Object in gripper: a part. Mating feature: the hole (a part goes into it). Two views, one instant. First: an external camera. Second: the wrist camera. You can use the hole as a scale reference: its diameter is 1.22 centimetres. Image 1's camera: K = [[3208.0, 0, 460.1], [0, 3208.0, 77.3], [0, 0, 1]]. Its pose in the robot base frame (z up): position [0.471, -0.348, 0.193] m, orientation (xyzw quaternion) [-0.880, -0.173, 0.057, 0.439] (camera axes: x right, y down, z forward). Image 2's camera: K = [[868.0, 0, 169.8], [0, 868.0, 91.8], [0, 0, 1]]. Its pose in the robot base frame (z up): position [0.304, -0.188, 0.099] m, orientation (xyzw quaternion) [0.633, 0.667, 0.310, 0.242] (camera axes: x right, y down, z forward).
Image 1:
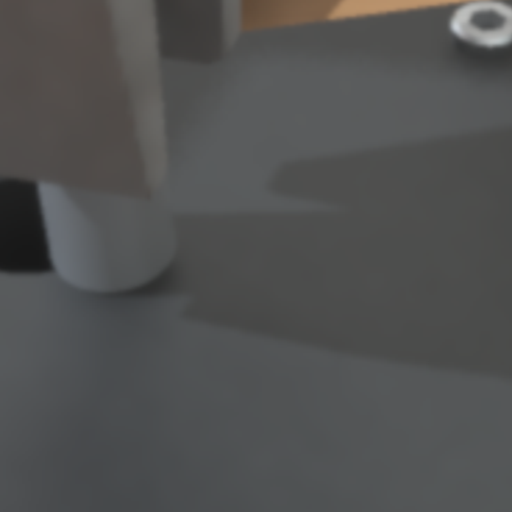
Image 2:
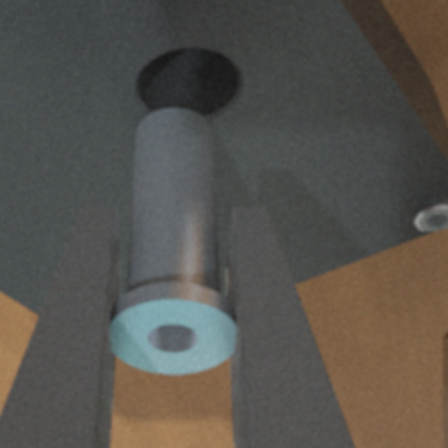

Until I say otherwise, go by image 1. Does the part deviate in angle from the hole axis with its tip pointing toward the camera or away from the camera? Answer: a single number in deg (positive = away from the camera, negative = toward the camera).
2
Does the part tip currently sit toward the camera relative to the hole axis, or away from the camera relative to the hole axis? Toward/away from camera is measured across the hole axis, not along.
Toward
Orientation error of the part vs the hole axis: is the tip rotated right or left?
Right
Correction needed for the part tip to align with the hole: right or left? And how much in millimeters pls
7 mm left
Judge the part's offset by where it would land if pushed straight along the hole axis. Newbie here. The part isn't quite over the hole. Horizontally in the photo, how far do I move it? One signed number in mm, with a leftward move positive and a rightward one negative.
+7 mm
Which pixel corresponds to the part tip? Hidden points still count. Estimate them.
(114, 248)
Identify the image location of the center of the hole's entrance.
(27, 220)
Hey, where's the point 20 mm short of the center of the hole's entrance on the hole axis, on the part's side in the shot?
(20, 18)
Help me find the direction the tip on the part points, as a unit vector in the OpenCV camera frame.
[0.05, 0.76, 0.65]
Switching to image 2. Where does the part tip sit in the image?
(174, 136)
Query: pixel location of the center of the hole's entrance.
(188, 87)
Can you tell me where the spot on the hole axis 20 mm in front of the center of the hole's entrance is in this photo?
(204, 226)
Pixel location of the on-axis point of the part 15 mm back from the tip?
(174, 230)
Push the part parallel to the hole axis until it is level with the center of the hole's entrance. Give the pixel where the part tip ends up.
(174, 132)
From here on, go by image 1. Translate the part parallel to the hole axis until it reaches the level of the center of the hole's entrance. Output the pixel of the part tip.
(114, 255)
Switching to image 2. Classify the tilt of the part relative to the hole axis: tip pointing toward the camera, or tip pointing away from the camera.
Away
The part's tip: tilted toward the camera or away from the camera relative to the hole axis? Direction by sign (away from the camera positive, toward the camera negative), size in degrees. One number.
5
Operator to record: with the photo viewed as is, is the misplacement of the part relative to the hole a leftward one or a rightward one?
Leftward
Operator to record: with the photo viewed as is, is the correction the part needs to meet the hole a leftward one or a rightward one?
Rightward
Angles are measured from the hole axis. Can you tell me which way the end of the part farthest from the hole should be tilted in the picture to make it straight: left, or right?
Right
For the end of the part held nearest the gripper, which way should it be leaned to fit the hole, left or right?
right
